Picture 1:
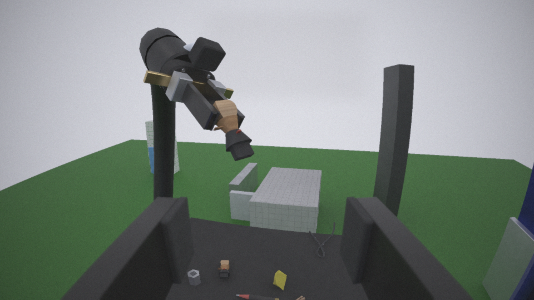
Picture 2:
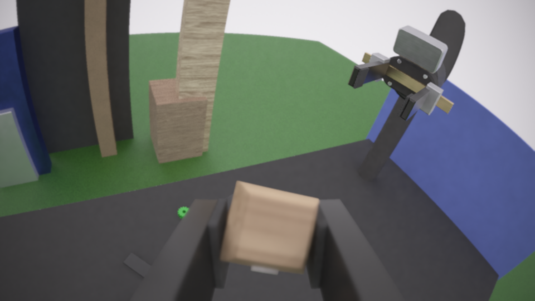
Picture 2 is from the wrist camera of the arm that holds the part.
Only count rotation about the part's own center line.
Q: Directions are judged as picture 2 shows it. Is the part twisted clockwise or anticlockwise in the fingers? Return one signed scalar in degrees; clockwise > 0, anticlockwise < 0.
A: 12

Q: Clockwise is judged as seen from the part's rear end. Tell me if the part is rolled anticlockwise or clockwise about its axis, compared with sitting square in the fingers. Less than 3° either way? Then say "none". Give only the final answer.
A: clockwise

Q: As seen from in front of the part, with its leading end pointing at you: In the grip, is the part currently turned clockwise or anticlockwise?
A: anticlockwise
